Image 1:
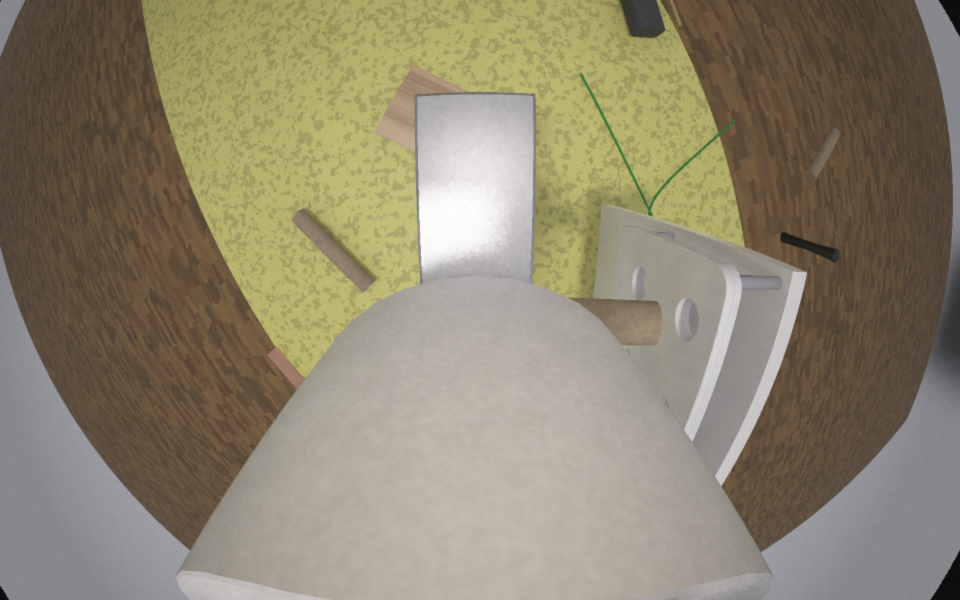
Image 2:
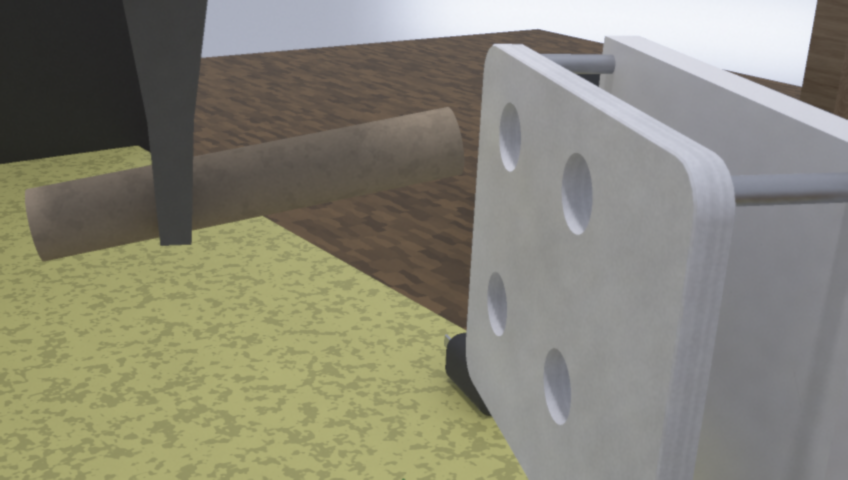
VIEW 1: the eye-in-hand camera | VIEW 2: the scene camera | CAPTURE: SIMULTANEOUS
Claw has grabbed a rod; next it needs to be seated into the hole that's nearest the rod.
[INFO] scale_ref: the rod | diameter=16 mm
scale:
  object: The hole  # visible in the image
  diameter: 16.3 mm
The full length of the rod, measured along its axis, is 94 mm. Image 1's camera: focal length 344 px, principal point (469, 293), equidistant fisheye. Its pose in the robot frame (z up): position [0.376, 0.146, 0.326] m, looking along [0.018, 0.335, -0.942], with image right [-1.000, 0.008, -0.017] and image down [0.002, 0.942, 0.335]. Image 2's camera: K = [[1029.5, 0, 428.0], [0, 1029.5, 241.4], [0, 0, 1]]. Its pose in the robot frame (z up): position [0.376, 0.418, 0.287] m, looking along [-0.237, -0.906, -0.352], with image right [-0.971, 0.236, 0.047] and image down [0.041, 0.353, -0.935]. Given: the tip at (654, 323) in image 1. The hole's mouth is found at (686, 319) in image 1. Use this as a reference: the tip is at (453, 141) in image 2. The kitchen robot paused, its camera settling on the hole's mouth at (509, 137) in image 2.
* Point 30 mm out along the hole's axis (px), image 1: (615, 321)
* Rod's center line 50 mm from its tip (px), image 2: (240, 184)
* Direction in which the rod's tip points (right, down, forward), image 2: [0.96, -0.21, 0.19]
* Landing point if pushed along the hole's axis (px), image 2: (511, 139)
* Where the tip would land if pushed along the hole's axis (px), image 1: (685, 322)
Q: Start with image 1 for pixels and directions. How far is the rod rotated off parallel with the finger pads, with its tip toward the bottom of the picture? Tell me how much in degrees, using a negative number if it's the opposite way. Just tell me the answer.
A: -1.2
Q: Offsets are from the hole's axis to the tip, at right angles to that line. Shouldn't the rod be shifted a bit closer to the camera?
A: Yes
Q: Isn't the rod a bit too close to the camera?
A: No
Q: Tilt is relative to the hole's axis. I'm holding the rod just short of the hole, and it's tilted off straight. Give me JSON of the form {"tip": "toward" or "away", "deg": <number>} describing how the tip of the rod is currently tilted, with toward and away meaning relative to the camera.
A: {"tip": "toward", "deg": 9.7}
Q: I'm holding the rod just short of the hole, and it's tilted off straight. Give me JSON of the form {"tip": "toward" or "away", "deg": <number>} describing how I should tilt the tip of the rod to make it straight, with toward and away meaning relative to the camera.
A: {"tip": "away", "deg": 9.7}
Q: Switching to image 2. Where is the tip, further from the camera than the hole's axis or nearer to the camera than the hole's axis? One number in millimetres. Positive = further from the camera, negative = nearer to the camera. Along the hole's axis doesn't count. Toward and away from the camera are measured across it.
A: -1.0
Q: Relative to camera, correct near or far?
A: Far
